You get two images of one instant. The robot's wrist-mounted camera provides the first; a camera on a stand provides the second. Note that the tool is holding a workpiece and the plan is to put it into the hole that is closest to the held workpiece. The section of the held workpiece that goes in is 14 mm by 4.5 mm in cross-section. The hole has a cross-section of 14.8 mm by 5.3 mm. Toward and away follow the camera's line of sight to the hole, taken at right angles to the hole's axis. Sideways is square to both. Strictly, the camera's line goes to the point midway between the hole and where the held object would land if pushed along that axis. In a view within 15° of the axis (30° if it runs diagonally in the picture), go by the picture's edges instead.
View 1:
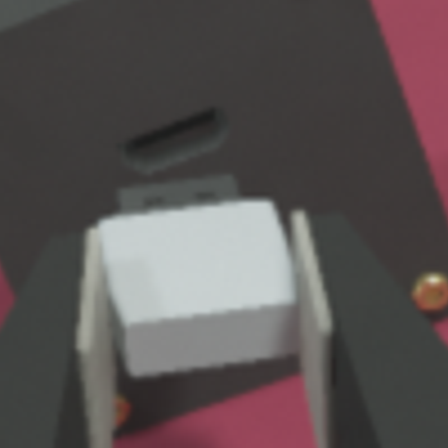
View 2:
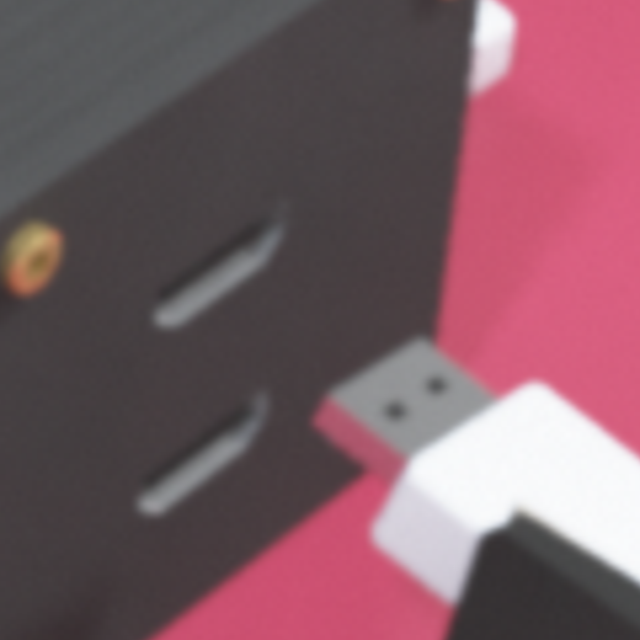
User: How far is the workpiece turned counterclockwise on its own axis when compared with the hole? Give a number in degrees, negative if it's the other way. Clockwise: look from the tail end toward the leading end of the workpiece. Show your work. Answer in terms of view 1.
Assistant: Across its leading end, its midline runs from (118, 203) to (232, 189)
Matched to the hole, that would run from (122, 217) to (229, 174)
So it's rolled about 18° clockwise
So: -18
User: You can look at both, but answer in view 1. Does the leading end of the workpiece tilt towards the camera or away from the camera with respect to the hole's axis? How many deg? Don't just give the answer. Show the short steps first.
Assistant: If it were straight, the workpiece would be seen about 23° from end-on
It's seen about 32° from end-on
Its tail end leans 32 - 23 = 9° away from the camera, so its leading end points towards the camera
So: 9° towards
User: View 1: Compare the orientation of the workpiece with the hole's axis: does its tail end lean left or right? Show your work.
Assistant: Leading end at (175, 196)
20 mm back along its center line: (200, 289)
If it were straight, that would be at (179, 266)
The difference has a component of 20.0 px right
At about 9.17 px/mm, that's 20.0 / 9.17 = 2.2 mm
Its tail end leans asin(2.2 / 20) = 6° that way, so its leading end points left
So: right
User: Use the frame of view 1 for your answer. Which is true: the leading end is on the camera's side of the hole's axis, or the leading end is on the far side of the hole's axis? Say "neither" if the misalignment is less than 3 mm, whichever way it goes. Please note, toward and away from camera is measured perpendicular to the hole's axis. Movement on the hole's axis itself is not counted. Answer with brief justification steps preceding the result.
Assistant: View 1: leading end at (175, 196), hole at (175, 142)
View 2: leading end at (361, 385), hole at (222, 269)
Let g be the gap along the axis, d the offset away from view 1's camera, and s the offset to the right in view 1
s ≈ -0.3 mm
In view 1 it looks 6.5 mm out along the axis: 0.35 g + 0.94 d = 6.5
In view 2 it looks 13.7 mm out along the axis: 0.9 g + 0.23 d + 0.38 s = 13.7
Solving: g = 15.0 mm, d = 1.3 mm
So: neither
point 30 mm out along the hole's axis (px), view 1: (180, 235)
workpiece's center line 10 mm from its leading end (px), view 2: (462, 466)
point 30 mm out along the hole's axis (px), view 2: (521, 473)
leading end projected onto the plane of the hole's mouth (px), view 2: (214, 285)
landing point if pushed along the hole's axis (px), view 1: (173, 152)
